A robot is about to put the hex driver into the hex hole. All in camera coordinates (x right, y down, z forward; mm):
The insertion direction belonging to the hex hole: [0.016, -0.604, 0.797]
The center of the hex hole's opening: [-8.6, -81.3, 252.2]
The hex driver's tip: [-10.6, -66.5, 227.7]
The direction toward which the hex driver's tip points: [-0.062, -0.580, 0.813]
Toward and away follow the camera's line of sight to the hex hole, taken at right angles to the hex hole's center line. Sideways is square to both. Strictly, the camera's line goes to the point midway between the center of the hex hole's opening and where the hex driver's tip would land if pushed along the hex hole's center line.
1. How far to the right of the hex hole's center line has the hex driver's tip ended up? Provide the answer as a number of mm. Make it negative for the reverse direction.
-1.9

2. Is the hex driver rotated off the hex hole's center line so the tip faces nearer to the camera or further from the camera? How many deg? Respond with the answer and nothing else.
further, 2 degrees

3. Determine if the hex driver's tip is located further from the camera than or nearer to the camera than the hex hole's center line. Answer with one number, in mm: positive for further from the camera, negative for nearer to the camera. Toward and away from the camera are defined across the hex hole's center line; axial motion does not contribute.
-2.7

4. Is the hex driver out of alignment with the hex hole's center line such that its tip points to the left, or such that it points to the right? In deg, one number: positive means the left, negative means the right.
4
